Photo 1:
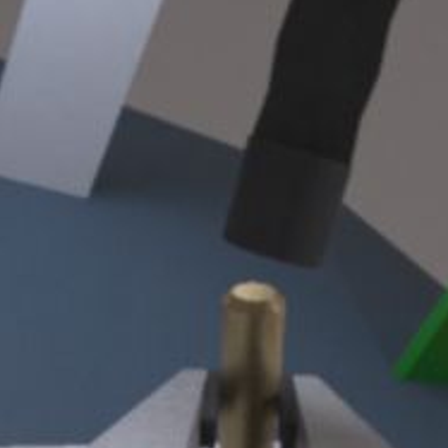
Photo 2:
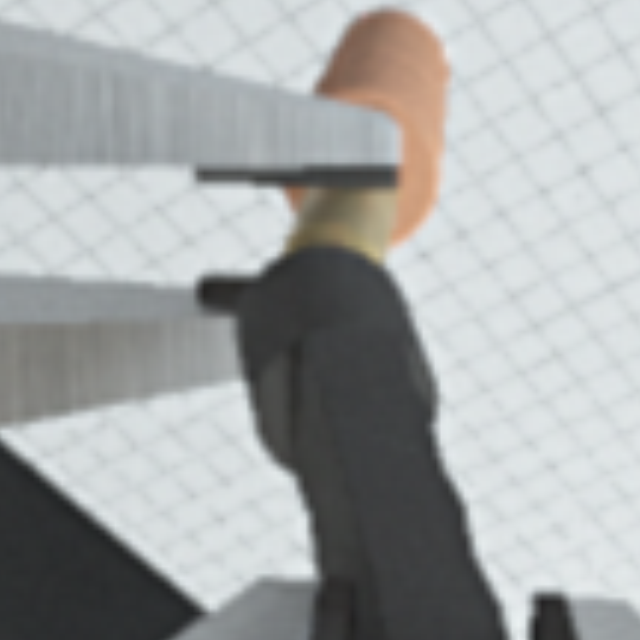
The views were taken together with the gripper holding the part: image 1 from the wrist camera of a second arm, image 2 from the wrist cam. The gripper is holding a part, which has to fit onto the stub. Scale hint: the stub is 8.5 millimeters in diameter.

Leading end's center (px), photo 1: x=271, y=253
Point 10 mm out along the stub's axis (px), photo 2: x=318, y=313
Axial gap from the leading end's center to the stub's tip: 5.5 mm
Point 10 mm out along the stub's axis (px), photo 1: x=258, y=217
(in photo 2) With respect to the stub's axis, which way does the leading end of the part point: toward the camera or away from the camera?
Toward
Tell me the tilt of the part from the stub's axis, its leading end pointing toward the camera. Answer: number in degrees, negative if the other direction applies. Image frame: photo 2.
9
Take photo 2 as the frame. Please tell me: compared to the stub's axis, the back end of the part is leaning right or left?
Right
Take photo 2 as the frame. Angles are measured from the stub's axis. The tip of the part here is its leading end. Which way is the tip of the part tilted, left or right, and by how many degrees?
Left, 16 degrees
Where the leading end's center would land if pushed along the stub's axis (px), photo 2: x=326, y=304
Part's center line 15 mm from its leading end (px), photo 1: x=306, y=132
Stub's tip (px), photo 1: x=254, y=291
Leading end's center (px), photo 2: x=321, y=322
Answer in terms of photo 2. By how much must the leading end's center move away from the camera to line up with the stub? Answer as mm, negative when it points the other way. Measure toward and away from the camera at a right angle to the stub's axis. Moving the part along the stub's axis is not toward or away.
-1.9
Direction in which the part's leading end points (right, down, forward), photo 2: [-0.24, -0.65, 0.72]
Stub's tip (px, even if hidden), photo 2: x=328, y=280
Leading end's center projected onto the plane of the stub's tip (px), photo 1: x=269, y=292
